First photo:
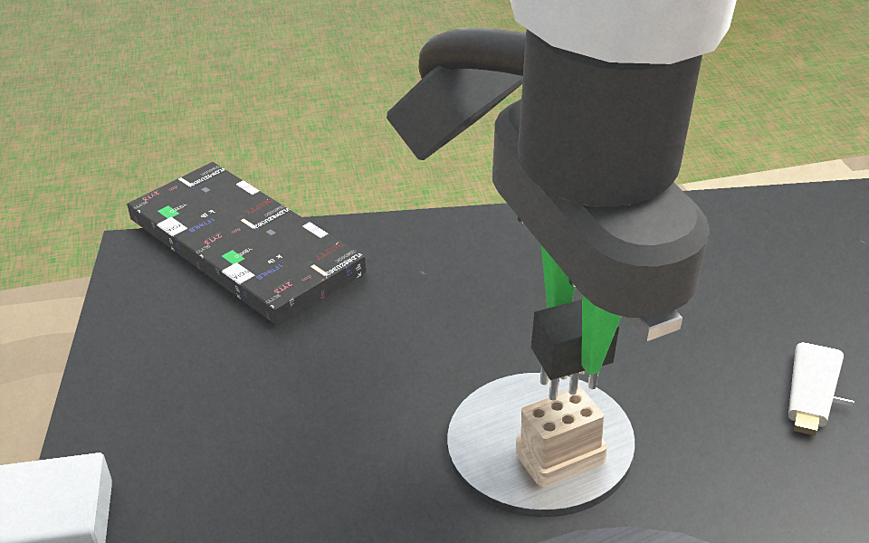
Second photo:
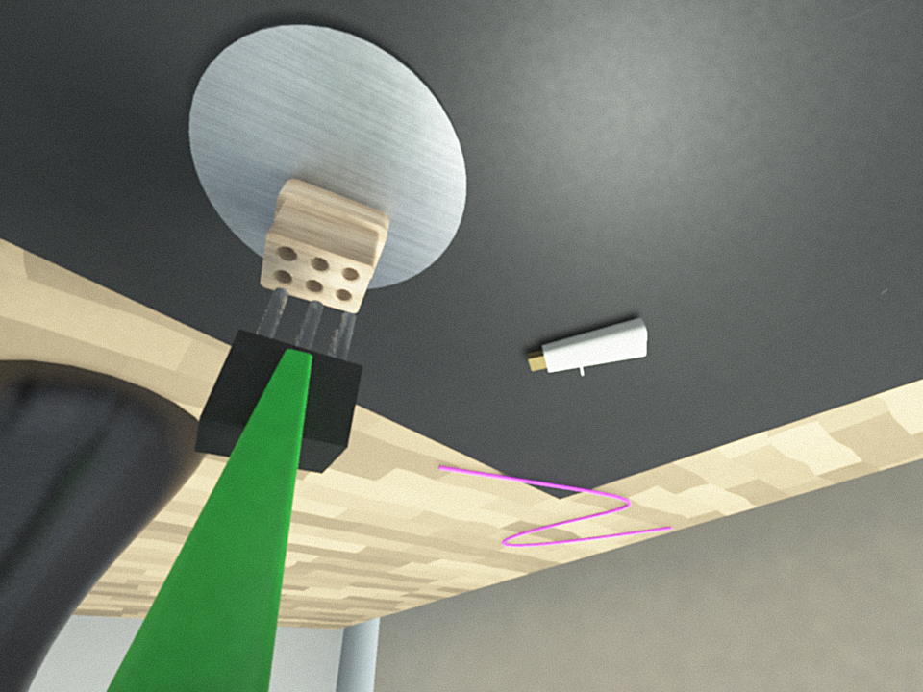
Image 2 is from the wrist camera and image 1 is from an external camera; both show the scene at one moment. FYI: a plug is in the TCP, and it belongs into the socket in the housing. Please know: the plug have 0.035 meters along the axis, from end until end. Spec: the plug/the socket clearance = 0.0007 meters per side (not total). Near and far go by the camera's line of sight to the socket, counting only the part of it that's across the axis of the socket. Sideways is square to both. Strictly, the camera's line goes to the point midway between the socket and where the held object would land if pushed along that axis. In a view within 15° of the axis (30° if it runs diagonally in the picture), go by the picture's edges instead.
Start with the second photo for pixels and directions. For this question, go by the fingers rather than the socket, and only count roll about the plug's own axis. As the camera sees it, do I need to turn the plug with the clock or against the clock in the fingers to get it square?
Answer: against

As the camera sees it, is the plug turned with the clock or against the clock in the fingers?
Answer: with

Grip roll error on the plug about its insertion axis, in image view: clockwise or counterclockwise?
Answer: clockwise

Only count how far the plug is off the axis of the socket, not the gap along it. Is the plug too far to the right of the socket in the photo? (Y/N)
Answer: Y

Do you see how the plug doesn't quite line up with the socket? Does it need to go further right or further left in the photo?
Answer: It needs to go further left.

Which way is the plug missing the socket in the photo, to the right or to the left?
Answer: It's missing it to the right.

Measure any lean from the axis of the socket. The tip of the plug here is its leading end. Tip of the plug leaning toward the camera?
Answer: Yes

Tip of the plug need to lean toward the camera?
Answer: No

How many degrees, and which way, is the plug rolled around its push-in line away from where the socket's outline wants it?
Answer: 5.7° clockwise.

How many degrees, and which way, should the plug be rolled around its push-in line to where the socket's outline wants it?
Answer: 5.7° counterclockwise.

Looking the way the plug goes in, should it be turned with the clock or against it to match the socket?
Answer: Against it
